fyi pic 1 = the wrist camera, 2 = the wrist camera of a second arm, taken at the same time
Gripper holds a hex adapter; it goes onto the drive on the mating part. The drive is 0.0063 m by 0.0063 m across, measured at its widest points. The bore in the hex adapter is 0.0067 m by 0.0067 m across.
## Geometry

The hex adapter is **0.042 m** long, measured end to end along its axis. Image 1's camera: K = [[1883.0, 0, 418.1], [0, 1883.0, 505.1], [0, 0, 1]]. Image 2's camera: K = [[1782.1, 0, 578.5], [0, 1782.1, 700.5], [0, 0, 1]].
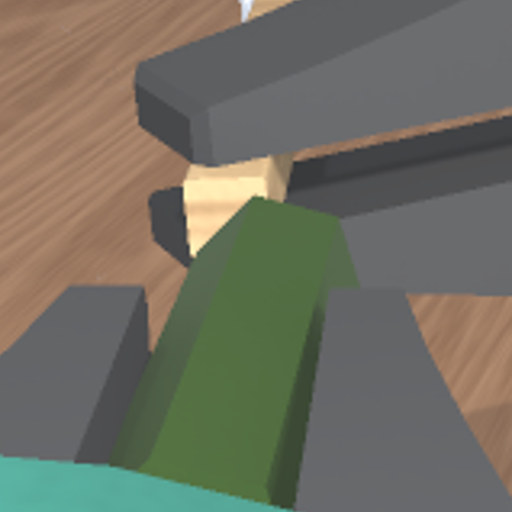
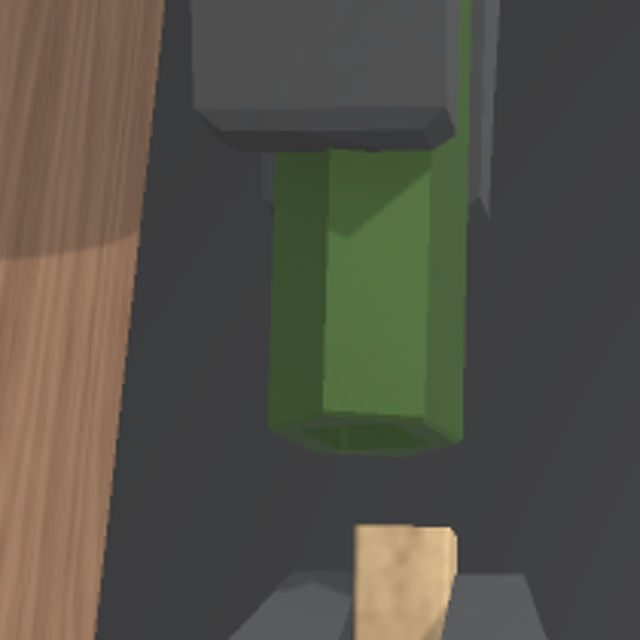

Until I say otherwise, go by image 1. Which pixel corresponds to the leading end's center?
[280, 272]
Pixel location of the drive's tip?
[227, 218]
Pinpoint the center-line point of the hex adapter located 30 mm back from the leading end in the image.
[220, 457]
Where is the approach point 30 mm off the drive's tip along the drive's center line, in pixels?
[176, 383]
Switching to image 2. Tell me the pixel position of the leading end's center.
[366, 437]
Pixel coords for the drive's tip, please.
[407, 532]
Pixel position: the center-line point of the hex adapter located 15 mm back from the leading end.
[371, 215]
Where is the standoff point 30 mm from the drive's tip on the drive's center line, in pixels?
[416, 98]
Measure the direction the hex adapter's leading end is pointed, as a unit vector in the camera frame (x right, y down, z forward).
[-0.02, 1.00, -0.08]
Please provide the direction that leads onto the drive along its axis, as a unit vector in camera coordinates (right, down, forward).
[-0.02, 1.00, -0.04]
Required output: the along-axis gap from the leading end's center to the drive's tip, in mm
6 mm
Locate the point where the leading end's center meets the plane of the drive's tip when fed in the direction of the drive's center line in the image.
[364, 523]
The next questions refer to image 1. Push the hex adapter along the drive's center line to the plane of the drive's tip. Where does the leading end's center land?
[286, 245]
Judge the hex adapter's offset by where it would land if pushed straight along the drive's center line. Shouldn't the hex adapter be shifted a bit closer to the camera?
Yes
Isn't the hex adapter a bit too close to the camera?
No
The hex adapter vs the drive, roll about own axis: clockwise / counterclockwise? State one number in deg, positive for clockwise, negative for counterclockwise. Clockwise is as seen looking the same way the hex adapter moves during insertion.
17
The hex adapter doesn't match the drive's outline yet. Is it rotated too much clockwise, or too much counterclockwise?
It's rotated too much clockwise.
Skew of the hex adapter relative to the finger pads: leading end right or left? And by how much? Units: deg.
right, 2°
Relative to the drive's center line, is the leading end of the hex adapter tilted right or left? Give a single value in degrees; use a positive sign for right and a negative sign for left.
2
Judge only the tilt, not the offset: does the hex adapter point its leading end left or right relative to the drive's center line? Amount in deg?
right, 2°
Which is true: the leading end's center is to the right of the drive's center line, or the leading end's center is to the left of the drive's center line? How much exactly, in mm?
right, 5 mm
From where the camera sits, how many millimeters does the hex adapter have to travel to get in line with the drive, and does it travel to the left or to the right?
5 mm, to the left
